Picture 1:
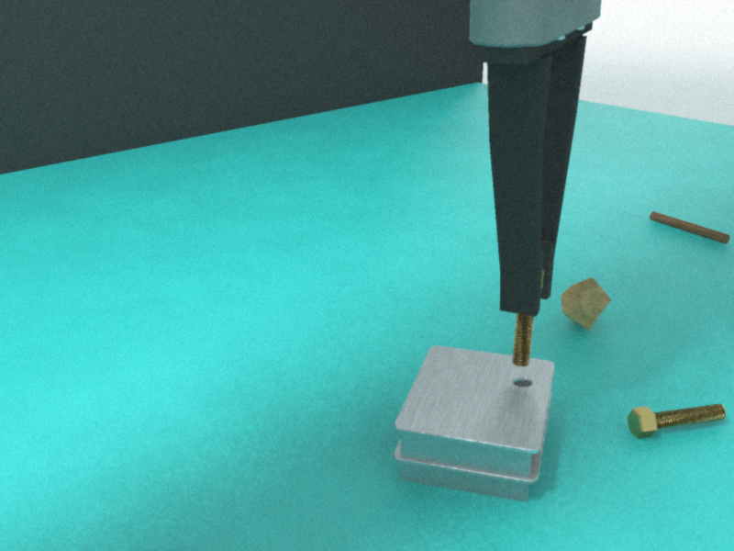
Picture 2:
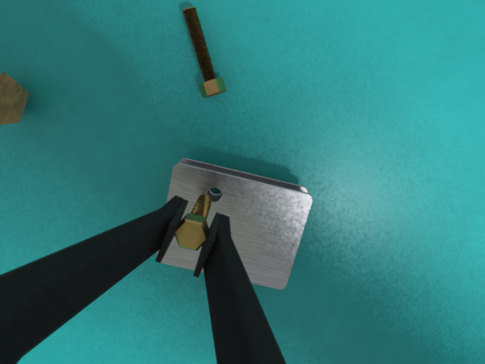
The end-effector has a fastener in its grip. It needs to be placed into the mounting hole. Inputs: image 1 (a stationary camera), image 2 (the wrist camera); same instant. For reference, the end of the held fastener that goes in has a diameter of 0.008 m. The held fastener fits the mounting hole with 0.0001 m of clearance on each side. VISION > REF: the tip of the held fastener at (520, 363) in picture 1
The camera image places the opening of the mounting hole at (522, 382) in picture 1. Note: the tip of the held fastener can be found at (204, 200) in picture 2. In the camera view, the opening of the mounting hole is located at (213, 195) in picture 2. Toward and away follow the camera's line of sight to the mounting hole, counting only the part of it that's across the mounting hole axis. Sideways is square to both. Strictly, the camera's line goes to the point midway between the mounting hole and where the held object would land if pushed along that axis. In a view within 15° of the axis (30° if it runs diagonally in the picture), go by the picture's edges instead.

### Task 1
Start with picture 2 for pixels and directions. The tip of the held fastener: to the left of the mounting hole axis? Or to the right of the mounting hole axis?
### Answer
Left
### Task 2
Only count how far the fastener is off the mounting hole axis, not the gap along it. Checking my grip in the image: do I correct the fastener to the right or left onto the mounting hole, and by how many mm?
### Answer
Right, 3.7 mm
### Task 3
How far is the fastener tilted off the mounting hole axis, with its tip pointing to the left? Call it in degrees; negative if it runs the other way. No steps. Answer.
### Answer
0
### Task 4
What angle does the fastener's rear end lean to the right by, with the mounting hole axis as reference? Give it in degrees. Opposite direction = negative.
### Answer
0
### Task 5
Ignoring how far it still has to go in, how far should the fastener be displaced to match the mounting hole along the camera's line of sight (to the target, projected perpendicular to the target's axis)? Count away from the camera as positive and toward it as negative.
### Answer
-2.3 mm
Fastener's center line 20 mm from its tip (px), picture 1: (524, 324)
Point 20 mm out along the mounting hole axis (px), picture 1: (525, 343)
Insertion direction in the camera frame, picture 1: [-0.01, 0.92, 0.39]
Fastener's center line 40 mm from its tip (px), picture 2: (193, 229)
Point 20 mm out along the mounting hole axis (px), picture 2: (210, 206)
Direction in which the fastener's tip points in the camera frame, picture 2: [0.01, -0.24, 0.97]
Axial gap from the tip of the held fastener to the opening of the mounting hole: 7.5 mm
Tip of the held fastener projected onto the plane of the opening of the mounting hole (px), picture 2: (206, 196)
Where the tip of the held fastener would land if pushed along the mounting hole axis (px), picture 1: (519, 377)
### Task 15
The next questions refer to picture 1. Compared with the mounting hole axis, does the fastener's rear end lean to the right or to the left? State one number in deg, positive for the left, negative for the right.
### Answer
-1
